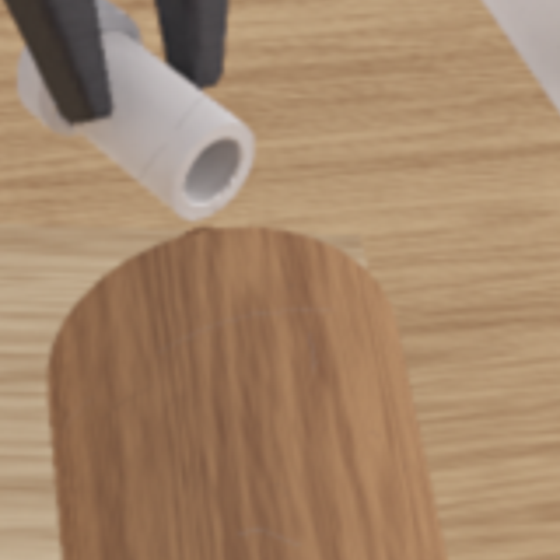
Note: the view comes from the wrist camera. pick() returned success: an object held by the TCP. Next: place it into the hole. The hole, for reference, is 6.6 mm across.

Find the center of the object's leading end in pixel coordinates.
(202, 251)
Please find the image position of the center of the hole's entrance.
(213, 172)
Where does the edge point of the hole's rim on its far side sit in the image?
(229, 186)
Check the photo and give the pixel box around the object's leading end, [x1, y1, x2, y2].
[170, 225, 233, 276]
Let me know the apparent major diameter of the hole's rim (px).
75
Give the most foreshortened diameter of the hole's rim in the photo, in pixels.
42
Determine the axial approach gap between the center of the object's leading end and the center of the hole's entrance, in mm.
4.2
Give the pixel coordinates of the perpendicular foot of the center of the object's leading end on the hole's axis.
(242, 195)
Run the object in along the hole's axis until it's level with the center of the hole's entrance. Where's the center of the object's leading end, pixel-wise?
(174, 227)
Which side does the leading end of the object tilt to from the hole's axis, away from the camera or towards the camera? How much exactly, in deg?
25° away
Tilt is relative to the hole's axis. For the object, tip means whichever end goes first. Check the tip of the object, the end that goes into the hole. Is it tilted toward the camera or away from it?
Away from it
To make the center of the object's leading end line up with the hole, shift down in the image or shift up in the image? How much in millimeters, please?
6.0 mm up
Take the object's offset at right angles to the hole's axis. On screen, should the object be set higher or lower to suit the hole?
higher
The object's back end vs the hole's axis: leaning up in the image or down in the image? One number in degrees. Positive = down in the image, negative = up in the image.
23
